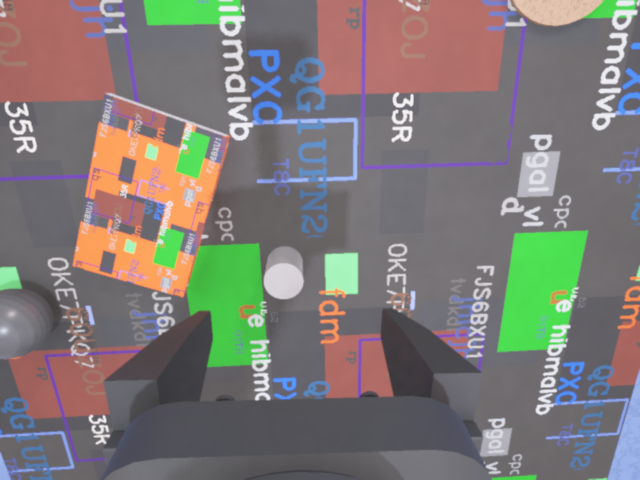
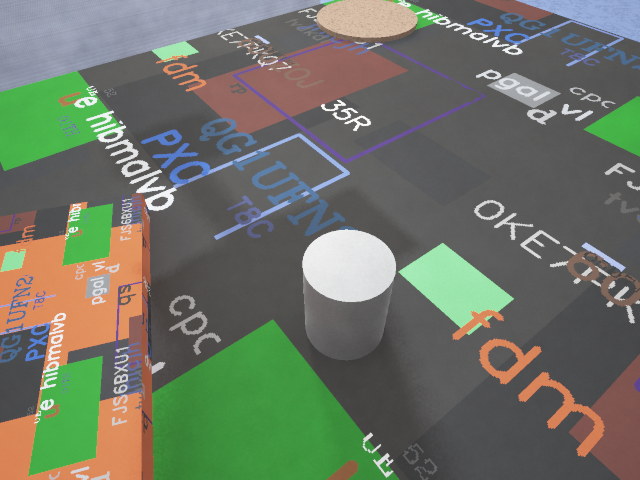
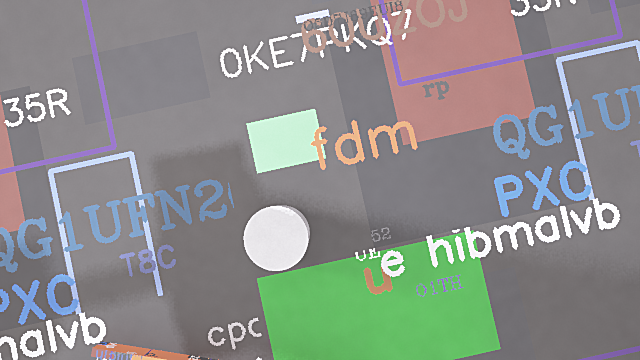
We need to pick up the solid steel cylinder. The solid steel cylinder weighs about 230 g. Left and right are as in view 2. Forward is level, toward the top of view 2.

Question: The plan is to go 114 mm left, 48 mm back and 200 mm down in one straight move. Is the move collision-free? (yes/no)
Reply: no
